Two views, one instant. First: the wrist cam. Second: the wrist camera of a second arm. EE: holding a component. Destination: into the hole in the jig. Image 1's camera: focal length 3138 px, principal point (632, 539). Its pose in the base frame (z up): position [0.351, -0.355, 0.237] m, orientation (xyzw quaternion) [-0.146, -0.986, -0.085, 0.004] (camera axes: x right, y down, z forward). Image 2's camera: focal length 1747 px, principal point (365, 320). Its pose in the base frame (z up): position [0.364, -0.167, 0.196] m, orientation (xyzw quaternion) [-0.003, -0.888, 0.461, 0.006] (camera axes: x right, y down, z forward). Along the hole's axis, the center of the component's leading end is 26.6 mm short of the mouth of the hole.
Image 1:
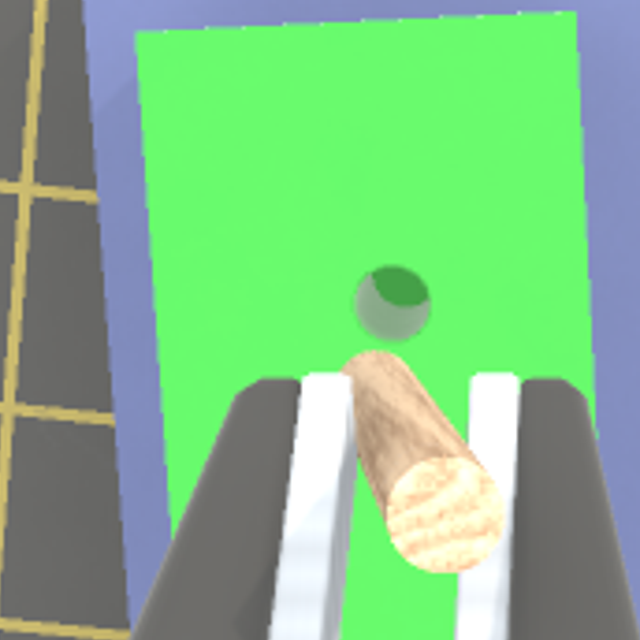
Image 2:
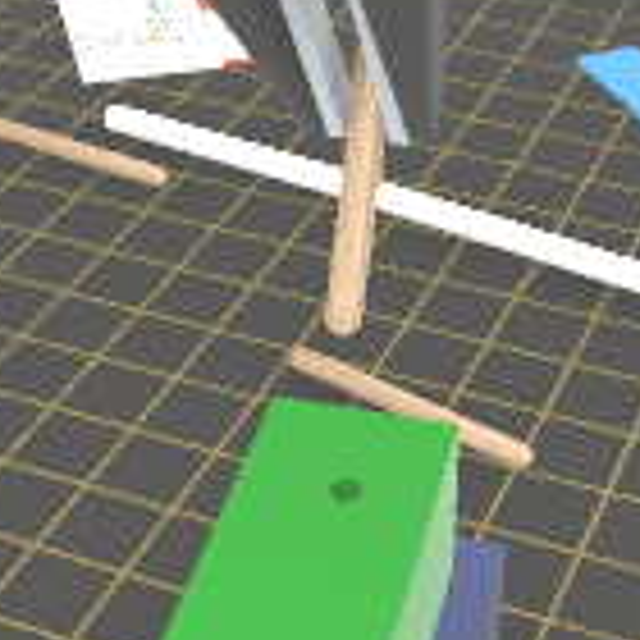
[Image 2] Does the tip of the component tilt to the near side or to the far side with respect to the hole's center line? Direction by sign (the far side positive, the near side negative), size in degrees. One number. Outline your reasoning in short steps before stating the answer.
Tip at (341, 331)
30 mm back along its center line: (369, 112)
If it were straight, that would be at (341, 110)
The difference has a component of 0.3 px to the near side
At about 4.33 px/mm, that's 0.3 / 4.33 = 0.1 mm
Its tail end leans asin(0.1 / 30) = 0° that way
=> 0
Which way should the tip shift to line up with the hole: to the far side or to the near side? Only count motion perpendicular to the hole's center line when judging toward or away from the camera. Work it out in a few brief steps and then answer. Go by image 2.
Tip at (341, 331), hole at (344, 489)
Gap along the axis ≈ 26.6 mm
Pushed straight in, it lands at (341, 499)
Its miss has a component of 9.7 px to the near side
Scale that way ≈ 5.07 px/mm
Offset = 9.7 / 5.07 = 1.9 mm
=> Far side
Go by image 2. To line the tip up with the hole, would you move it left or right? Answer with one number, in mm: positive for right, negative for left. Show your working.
Tip at (341, 331), hole at (344, 489)
Gap along the axis ≈ 26.6 mm
Pushed straight in, it lands at (341, 499)
Its miss has a component of 3.4 px left
Scale that way ≈ 7.72 px/mm
Offset = 3.4 / 7.72 = 0.4 mm
=> 0.4
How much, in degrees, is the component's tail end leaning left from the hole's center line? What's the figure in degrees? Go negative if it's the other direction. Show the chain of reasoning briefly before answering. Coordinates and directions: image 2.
Tip at (341, 331)
30 mm back along its center line: (369, 112)
If it were straight, that would be at (341, 110)
The difference has a component of 27.9 px right
At about 9.05 px/mm, that's 27.9 / 9.05 = 3.1 mm
Its tail end leans asin(3.1 / 30) = 6° that way, so its tip points left
=> -6
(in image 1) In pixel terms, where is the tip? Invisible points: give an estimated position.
(373, 388)
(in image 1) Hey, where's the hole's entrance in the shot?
(392, 304)
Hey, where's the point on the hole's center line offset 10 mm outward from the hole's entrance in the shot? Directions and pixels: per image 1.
(384, 320)
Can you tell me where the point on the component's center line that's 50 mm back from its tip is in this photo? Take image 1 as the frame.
(443, 511)
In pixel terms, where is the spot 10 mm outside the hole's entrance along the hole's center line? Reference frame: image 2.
(344, 429)
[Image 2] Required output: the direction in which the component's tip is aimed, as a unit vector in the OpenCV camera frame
[-0.11, 0.81, 0.57]
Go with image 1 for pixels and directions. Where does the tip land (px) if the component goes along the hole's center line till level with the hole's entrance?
(394, 336)
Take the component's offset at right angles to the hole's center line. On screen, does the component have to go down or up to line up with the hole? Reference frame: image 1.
Up
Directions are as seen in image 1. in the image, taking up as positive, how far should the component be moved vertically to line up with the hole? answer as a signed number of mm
+2.0 mm
